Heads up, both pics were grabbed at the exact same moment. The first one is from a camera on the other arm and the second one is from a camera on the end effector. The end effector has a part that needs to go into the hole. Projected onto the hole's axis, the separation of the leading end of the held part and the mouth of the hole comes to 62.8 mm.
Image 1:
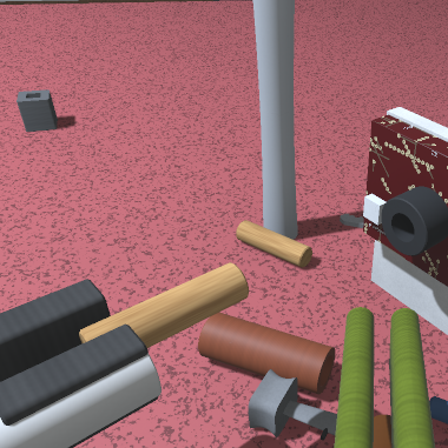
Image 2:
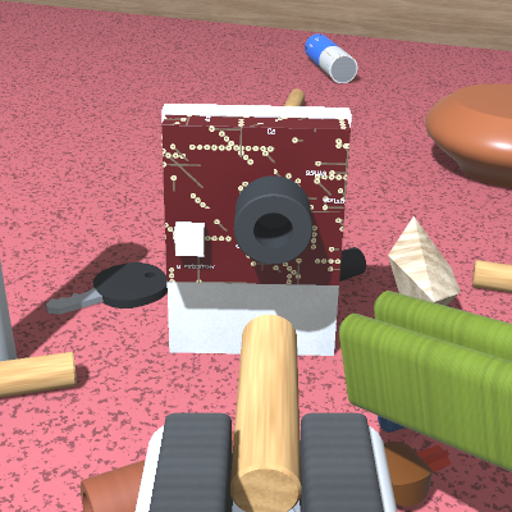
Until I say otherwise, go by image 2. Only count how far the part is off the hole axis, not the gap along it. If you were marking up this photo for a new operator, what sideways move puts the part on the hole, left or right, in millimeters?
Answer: Right, 1.2 mm
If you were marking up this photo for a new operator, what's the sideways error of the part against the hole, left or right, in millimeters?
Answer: Left, 1.2 mm
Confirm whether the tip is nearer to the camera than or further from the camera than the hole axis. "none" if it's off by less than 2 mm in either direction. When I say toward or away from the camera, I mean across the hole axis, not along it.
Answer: Nearer
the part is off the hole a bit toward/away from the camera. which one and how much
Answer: toward, 9.7 mm
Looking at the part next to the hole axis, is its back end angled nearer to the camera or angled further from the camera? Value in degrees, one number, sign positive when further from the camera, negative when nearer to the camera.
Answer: 1
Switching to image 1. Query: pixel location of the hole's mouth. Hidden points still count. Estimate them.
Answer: (402, 227)
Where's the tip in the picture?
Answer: (239, 280)
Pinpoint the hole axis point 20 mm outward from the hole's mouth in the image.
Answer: (360, 249)
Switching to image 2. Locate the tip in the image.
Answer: (269, 336)
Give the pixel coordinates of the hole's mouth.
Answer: (273, 230)
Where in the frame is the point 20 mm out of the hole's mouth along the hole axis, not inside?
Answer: (274, 267)
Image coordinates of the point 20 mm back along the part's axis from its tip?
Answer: (267, 408)
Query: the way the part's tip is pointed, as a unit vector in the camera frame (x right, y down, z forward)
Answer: [0.02, -0.42, 0.91]
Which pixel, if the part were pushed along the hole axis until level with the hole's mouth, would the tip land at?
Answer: (268, 197)
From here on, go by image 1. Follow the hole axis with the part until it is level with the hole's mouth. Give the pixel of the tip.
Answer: (402, 201)
